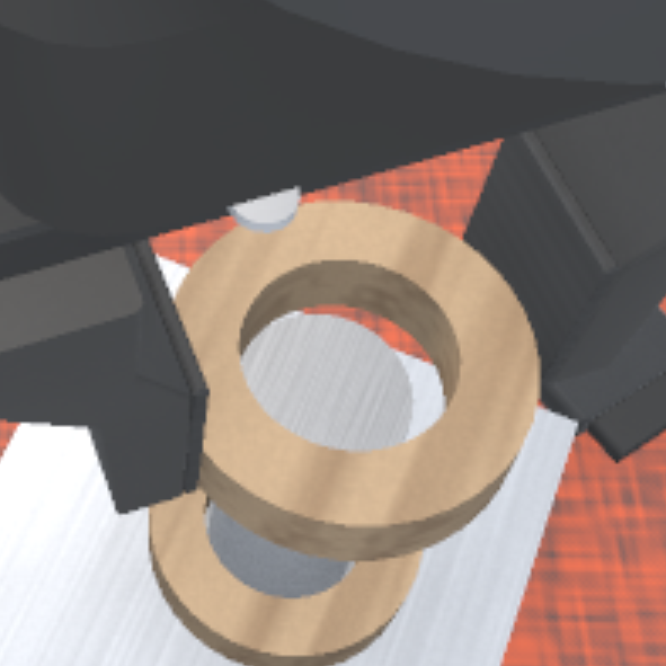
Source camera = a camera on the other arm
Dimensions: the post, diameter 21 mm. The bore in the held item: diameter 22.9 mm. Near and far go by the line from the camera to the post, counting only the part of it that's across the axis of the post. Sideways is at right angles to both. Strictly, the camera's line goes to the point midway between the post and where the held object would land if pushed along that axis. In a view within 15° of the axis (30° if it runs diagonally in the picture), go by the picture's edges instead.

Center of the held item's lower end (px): (338, 394)
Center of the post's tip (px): (321, 393)
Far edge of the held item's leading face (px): (380, 256)
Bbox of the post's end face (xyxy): [230, 313, 413, 478]
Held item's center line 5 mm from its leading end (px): (343, 372)

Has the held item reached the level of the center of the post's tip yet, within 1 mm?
No
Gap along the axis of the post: 6.0 mm
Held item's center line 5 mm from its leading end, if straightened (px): (344, 374)
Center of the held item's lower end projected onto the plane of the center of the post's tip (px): (331, 416)

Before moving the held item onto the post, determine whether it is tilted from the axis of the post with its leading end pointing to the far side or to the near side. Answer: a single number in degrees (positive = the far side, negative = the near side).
-2

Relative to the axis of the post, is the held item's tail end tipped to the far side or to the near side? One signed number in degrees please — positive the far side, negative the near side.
2

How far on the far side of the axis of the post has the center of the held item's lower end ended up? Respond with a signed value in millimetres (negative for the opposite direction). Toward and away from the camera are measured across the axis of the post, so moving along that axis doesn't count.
-2.4

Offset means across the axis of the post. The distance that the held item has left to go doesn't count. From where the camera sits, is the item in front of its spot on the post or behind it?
in front
